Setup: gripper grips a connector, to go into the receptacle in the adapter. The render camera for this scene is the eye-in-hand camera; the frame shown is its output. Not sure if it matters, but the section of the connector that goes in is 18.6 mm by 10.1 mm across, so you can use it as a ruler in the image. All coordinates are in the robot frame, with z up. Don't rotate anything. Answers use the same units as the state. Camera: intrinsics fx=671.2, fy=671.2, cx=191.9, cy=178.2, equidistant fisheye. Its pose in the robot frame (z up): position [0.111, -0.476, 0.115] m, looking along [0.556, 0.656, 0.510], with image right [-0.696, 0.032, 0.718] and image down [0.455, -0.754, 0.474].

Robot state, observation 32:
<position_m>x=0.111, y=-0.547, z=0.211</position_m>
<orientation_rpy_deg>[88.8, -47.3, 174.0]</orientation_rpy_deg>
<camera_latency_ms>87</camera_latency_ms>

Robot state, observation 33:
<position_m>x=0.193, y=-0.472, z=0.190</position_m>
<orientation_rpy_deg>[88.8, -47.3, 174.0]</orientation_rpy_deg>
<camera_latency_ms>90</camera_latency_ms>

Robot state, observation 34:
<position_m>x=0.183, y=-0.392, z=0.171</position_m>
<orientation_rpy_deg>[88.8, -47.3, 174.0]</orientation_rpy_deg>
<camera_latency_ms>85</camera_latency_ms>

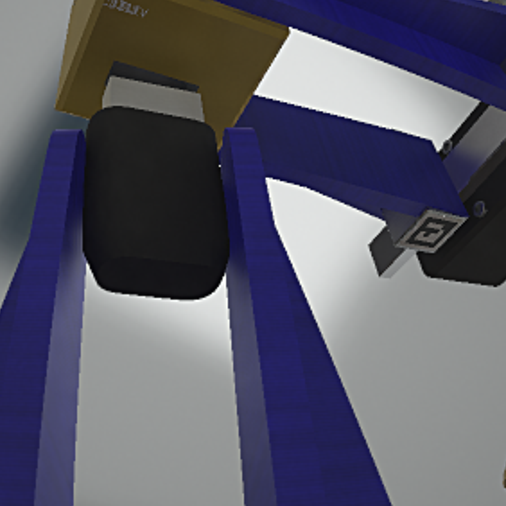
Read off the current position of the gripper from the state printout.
x=0.183, y=-0.392, z=0.171
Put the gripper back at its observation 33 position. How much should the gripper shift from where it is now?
x=0.010, y=-0.080, z=0.019
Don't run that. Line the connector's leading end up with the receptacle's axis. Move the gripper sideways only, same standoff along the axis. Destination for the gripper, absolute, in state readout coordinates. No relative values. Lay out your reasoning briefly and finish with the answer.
Now at x=0.183, y=-0.392, z=0.171
Move by x=0.001, y=0.000, z=0.001
x: 0.183 + 0.001 = 0.184
y: -0.392 + 0.000 = -0.392
z: 0.171 + 0.001 = 0.172
Answer: x=0.184, y=-0.392, z=0.172
